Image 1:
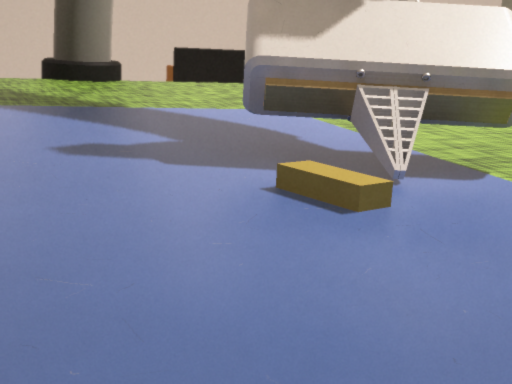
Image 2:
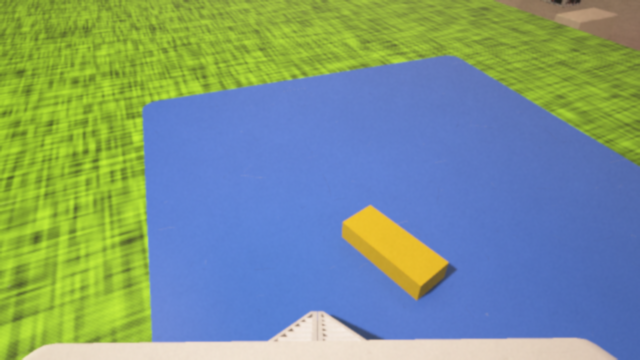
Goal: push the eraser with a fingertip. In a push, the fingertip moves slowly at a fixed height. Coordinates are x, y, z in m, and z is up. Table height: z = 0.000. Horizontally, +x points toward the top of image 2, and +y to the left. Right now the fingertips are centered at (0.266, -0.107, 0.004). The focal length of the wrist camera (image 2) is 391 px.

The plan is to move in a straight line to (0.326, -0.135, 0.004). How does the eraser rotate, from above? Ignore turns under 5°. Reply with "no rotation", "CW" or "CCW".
CW

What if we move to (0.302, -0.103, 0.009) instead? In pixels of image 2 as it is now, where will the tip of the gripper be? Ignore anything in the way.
(309, 246)
